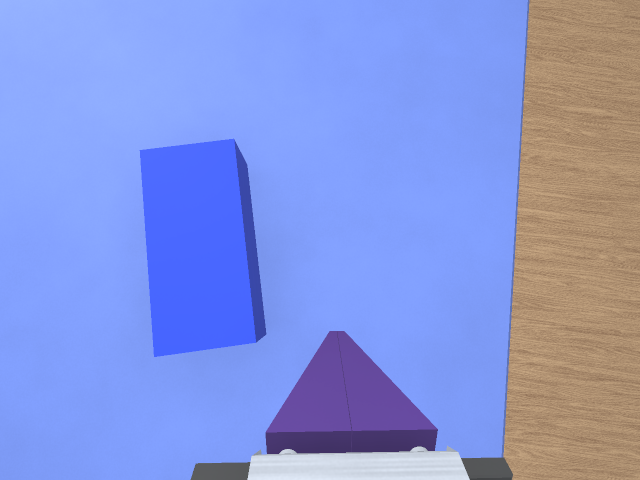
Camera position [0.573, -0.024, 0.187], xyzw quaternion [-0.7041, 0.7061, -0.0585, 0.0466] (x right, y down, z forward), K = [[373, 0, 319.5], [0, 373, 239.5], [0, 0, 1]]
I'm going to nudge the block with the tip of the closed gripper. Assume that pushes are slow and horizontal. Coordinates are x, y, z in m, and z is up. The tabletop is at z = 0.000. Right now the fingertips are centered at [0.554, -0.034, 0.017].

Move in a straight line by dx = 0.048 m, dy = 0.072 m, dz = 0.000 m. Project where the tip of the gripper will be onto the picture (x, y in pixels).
[179, 232]

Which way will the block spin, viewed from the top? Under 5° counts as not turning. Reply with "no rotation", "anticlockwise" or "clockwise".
clockwise

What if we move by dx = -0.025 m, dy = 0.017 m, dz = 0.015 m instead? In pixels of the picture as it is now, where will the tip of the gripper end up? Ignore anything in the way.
[295, 409]

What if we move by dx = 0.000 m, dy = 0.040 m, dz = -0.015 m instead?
[251, 336]
